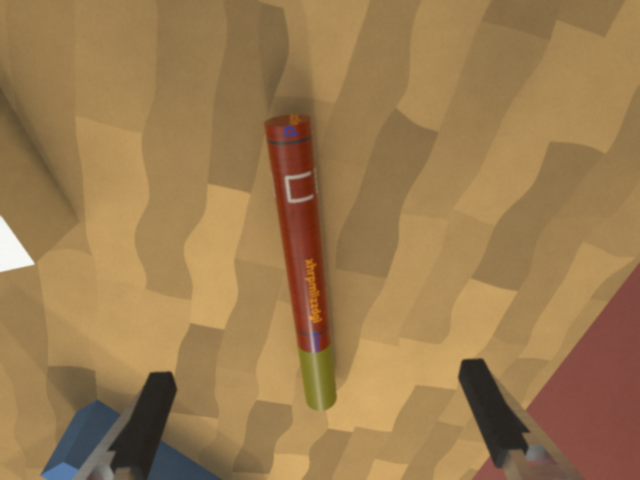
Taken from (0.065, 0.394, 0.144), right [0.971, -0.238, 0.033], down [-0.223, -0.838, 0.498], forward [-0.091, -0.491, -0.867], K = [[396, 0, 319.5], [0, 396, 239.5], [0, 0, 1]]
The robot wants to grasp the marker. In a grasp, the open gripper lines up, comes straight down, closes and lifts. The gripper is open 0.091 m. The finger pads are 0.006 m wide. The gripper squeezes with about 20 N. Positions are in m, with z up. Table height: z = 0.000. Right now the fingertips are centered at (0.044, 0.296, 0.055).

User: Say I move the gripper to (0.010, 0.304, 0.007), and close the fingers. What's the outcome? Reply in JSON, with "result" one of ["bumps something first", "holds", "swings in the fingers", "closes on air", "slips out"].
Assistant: {"result": "holds"}
